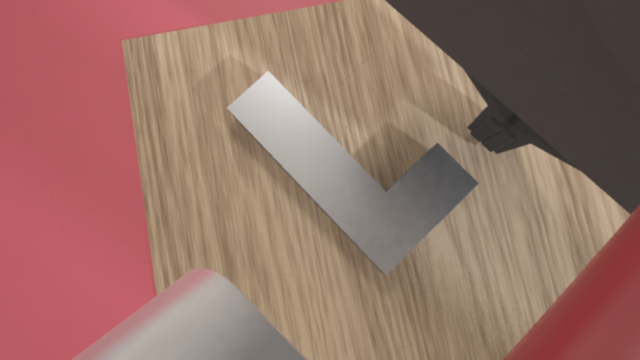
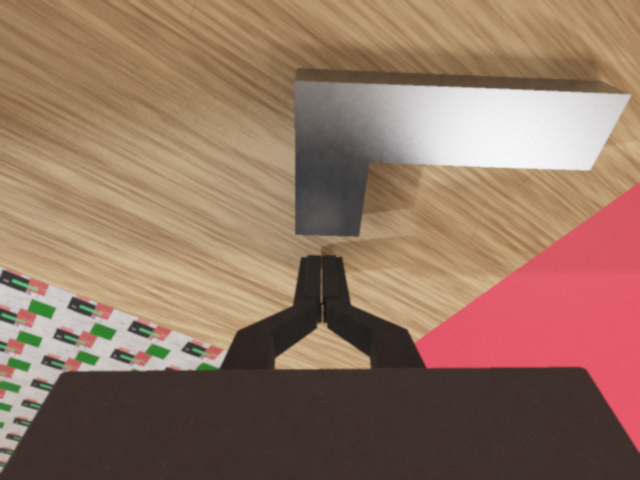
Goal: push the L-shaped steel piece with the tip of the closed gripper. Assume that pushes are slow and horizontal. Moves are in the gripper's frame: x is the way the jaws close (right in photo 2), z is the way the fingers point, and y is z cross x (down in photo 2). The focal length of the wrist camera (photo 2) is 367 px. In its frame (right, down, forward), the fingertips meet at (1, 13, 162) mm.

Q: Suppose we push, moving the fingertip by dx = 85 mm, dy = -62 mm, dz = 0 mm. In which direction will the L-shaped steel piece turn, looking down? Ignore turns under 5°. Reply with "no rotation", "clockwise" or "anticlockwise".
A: anticlockwise

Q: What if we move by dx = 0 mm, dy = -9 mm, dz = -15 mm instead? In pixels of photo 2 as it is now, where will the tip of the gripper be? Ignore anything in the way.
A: (321, 277)
